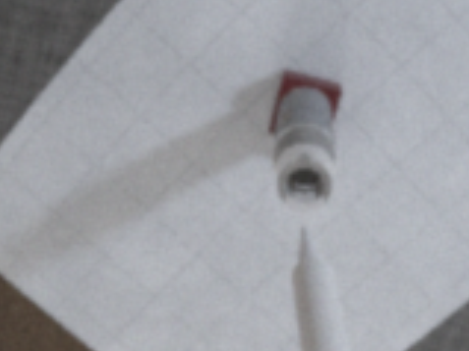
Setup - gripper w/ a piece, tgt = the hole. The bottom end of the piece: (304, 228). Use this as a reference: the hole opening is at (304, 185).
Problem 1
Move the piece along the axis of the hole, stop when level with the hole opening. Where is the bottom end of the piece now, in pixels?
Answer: (304, 182)
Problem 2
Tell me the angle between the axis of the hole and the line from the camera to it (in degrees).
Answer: 17
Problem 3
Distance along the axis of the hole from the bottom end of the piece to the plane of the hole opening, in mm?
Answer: Can't tell exactly from this far: probably 30 to 56 mm. A closer look would settle it.
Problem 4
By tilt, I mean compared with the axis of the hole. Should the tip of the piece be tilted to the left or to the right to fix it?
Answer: The tip should be tilted to the right.
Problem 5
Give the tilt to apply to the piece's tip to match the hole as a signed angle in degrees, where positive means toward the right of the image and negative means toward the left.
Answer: +6°
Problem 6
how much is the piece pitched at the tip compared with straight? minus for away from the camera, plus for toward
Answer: +13°
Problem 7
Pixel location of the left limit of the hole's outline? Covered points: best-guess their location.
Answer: (285, 185)
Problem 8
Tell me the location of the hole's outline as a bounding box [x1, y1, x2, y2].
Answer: [285, 167, 323, 203]
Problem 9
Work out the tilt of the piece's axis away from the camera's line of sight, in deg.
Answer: 34
